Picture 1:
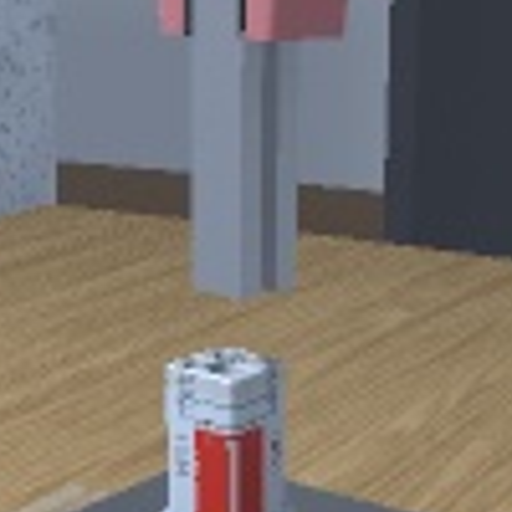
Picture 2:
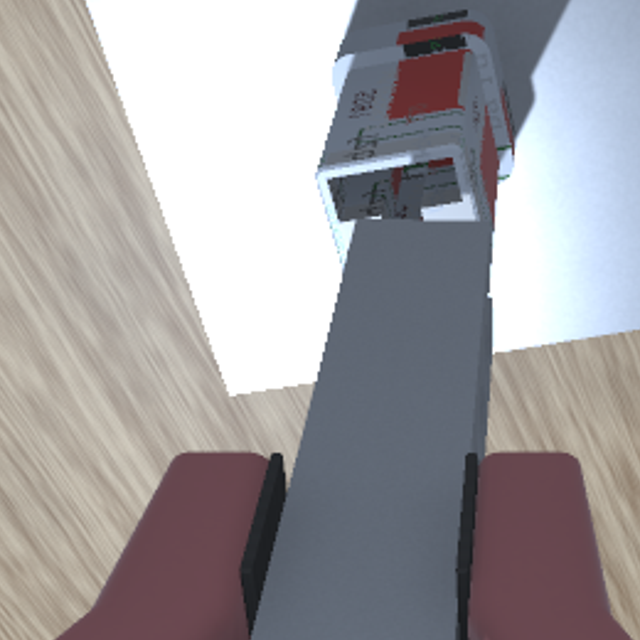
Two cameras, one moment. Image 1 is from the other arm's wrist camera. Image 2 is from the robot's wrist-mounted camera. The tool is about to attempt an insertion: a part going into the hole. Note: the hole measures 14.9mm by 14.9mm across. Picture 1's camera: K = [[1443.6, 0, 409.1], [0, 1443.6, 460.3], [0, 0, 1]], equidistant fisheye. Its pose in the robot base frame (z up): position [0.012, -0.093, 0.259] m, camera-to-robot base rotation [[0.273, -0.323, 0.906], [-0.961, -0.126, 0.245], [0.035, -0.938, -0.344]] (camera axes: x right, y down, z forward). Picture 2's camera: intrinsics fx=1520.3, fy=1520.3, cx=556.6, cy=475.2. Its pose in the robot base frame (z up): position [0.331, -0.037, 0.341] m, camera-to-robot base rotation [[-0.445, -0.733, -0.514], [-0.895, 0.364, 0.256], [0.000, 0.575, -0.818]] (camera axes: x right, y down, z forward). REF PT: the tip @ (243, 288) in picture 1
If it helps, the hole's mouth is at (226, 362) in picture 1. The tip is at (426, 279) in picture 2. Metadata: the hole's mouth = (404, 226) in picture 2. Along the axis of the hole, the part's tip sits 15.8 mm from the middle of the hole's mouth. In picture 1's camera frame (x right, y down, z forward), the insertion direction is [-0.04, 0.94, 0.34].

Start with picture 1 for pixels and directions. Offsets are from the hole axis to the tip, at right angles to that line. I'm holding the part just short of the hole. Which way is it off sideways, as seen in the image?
Right.

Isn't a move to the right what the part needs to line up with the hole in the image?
No

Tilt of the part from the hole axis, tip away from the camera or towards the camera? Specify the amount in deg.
0°

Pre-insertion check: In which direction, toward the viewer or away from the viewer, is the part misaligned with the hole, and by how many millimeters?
Toward the viewer, 2.1 mm

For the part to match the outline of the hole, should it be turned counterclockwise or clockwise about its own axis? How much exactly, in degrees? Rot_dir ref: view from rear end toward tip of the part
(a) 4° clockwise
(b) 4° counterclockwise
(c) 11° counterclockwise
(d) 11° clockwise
c

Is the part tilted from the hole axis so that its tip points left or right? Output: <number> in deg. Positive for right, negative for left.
0
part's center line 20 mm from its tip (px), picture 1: (243, 187)
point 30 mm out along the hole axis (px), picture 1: (226, 214)
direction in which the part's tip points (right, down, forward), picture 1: [-0.03, 0.94, 0.34]
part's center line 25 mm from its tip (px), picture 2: (407, 402)
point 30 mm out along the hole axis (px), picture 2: (380, 355)
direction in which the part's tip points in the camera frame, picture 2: [0.00, -0.57, 0.82]
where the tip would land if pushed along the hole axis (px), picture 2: (436, 216)
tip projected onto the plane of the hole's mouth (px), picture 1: (243, 365)
